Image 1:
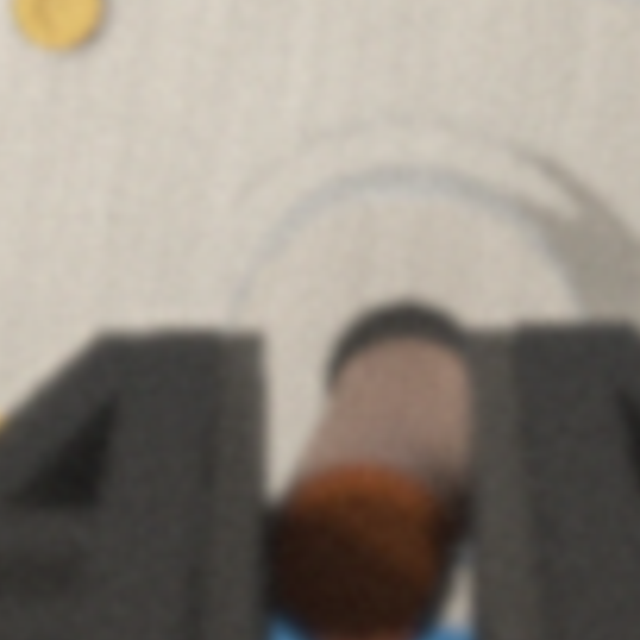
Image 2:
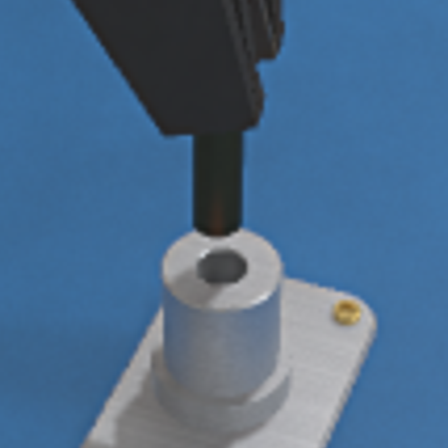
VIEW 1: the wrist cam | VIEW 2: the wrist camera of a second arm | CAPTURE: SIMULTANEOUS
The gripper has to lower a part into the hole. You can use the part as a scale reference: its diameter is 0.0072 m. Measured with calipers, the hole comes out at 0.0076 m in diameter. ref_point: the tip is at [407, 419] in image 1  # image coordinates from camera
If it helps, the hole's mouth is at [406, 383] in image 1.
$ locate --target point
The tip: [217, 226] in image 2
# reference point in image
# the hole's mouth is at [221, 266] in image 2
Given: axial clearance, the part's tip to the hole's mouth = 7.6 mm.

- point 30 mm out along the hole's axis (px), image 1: [410, 477]
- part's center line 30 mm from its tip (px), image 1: [371, 524]
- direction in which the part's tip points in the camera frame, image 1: [0.06, 0.01, 1.00]
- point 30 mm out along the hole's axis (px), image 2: [221, 101]
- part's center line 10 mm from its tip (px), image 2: [217, 170]
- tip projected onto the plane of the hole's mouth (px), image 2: [217, 265]
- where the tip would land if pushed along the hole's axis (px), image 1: [406, 397]
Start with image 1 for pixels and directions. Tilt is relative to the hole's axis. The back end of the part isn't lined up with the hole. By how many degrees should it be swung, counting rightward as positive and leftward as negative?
+3°
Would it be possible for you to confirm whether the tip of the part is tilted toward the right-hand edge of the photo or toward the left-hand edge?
It is tilted toward the right-hand edge.
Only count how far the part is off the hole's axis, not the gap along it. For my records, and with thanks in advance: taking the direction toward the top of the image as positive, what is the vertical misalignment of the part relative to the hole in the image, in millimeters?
-0.7 mm
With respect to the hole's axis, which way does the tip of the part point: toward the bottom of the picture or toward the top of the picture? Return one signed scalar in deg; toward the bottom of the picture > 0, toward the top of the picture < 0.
0
